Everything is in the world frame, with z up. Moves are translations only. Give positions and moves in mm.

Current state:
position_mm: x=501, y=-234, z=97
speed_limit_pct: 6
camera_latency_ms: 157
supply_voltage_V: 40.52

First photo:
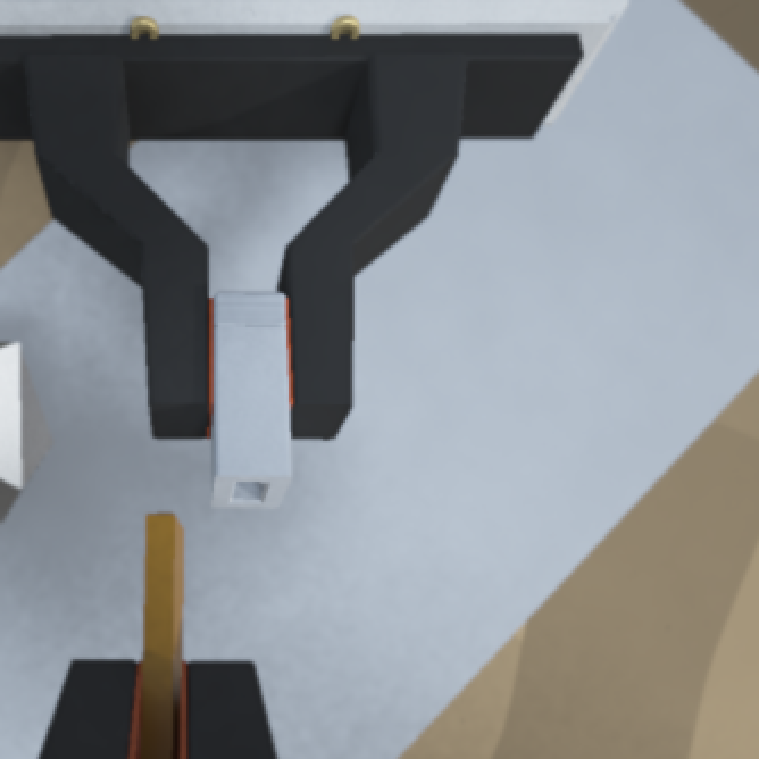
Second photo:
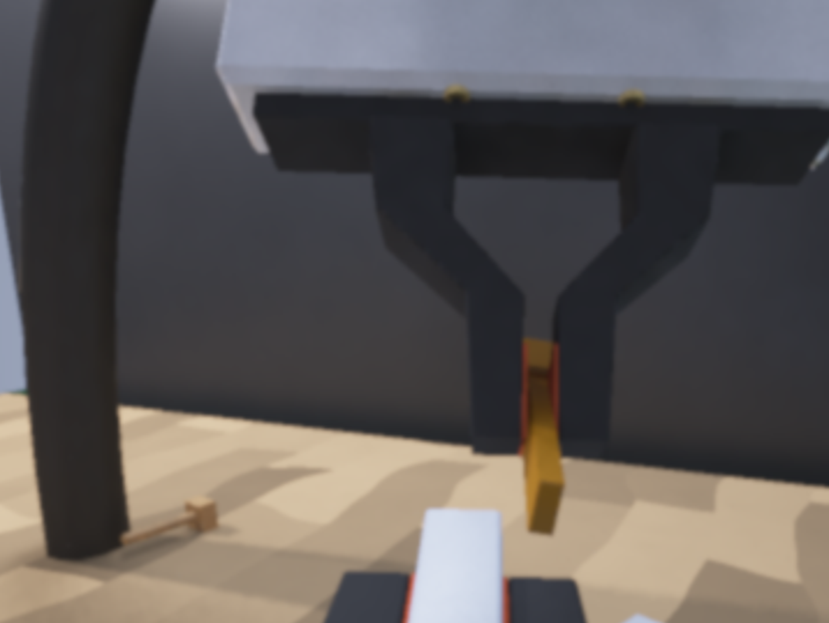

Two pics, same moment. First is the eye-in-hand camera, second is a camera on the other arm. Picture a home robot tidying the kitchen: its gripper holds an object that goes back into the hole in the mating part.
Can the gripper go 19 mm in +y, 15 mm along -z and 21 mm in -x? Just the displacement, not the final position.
x=-21, y=19, z=-15
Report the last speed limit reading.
6%
